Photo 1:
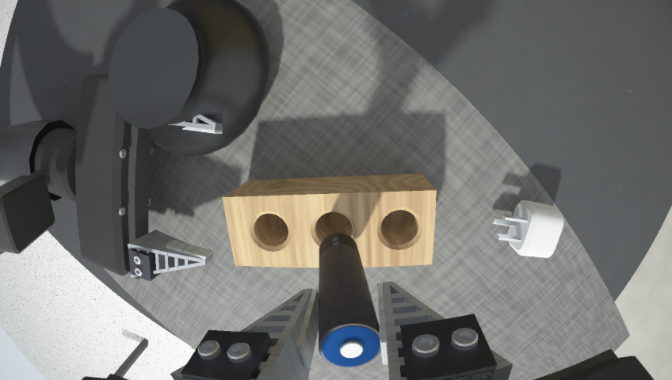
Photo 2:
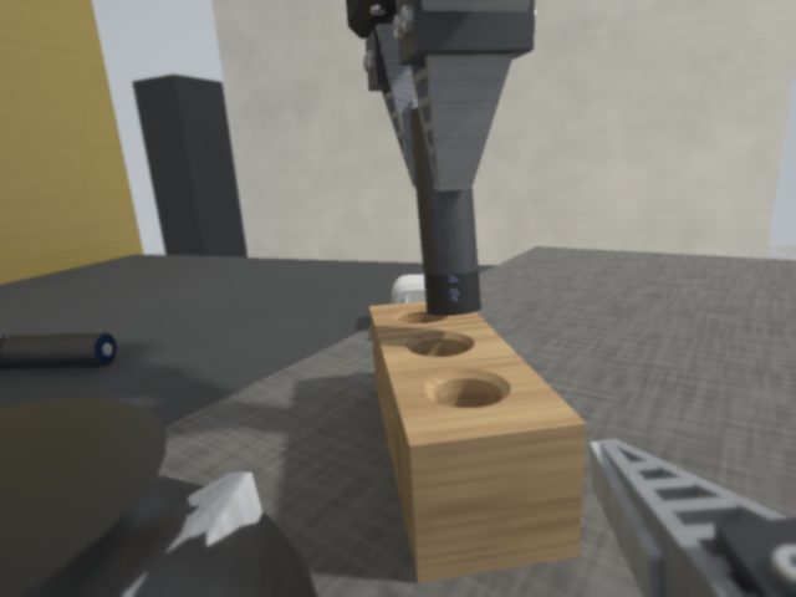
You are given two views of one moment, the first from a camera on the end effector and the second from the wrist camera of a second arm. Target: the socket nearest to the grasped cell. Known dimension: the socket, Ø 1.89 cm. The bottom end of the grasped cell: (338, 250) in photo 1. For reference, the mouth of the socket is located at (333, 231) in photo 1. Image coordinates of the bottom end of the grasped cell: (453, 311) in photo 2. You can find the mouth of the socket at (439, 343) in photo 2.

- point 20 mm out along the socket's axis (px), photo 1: (328, 249)
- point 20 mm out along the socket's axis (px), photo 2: (437, 285)
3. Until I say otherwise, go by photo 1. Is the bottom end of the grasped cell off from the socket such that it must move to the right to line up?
no
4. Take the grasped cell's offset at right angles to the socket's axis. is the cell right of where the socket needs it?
yes
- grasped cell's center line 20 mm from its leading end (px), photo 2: (449, 251)
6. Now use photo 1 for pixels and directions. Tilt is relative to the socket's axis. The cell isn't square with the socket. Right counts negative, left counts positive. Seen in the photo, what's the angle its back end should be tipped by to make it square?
7.5°
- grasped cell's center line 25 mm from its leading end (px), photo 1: (341, 277)
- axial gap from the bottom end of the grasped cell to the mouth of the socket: 10 mm
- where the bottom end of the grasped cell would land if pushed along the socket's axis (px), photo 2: (454, 338)
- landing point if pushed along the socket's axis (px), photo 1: (340, 241)
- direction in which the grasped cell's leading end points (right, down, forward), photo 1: [-0.05, -0.25, 0.97]
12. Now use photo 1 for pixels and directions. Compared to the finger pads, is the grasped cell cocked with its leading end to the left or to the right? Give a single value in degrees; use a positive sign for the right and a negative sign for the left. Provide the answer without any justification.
-8.1
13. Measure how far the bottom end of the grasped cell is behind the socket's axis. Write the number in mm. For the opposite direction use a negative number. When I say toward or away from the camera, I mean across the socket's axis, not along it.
5
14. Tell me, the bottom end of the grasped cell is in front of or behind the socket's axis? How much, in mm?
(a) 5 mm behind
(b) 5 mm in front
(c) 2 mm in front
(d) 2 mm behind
a
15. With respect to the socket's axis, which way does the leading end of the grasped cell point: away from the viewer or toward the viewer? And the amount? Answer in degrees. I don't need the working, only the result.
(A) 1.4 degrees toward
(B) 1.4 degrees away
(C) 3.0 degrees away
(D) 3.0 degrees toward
C
